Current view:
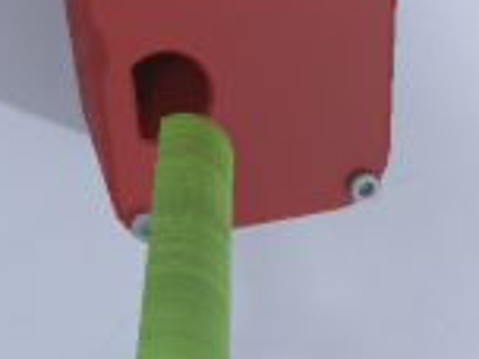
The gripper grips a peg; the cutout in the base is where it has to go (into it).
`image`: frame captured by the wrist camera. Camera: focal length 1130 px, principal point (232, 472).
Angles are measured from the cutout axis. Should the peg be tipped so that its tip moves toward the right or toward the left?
Its tip should move toward the left.
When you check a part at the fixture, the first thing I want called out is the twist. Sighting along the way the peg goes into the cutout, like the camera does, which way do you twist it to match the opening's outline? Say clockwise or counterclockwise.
counterclockwise
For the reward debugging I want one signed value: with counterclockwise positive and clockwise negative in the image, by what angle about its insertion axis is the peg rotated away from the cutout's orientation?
-8°
